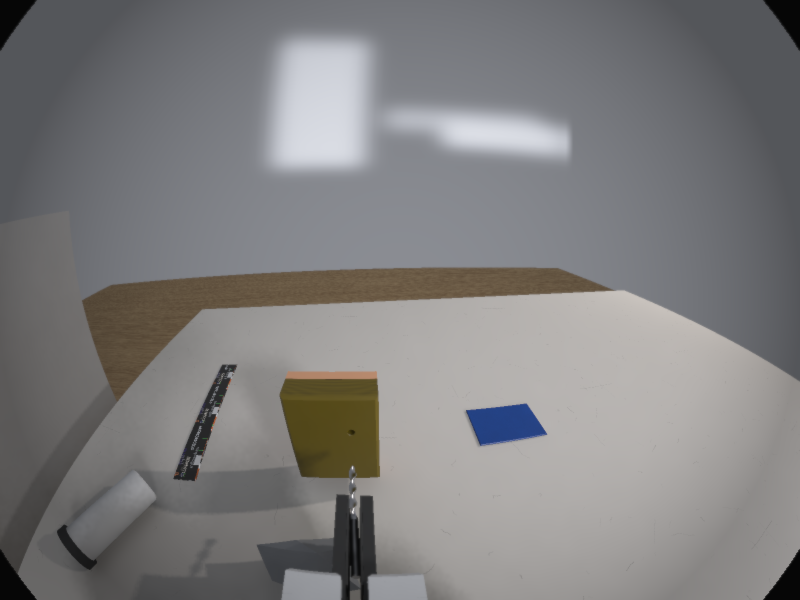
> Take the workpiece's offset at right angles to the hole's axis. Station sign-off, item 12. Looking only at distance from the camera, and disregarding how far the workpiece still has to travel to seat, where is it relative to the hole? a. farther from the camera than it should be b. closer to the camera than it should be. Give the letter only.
a
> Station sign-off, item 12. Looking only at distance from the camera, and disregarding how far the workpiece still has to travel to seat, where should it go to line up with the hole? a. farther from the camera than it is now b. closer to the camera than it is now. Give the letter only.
b
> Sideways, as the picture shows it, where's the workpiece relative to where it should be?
Too far right
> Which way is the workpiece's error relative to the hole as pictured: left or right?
Right
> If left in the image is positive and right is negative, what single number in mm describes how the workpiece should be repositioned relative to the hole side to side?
+1 mm
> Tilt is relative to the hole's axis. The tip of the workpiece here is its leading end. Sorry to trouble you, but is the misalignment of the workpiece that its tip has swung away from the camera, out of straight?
Yes
